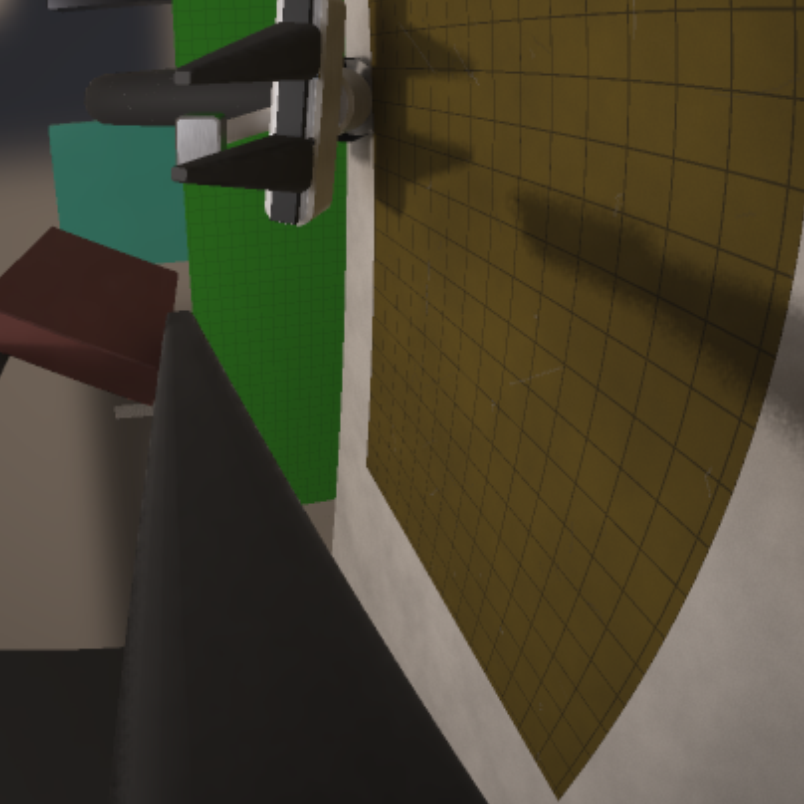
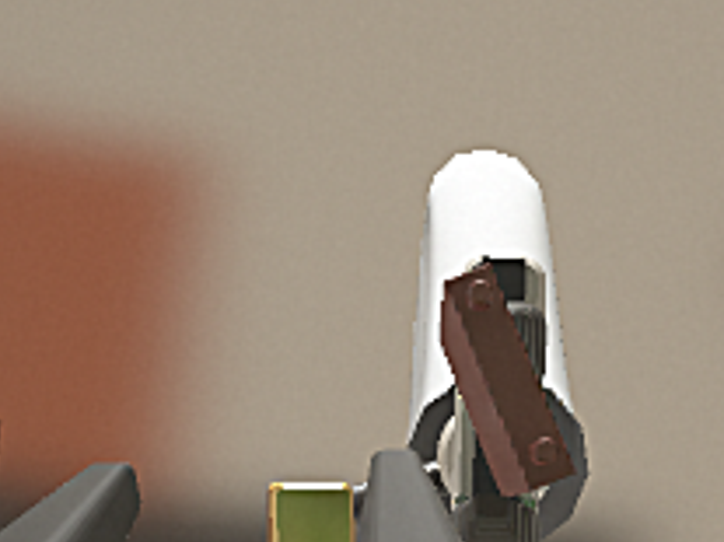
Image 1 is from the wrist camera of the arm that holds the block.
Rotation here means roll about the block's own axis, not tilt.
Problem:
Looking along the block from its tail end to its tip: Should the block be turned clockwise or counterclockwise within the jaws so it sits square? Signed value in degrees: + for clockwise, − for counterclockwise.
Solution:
-24
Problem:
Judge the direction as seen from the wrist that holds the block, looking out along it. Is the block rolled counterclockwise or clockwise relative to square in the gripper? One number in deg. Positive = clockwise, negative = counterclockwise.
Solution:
24
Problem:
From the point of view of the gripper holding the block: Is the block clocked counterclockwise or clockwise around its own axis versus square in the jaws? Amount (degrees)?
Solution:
24° clockwise
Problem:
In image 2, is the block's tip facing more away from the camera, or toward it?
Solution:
toward
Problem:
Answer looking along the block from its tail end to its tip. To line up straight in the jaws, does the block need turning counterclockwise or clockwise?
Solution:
counterclockwise
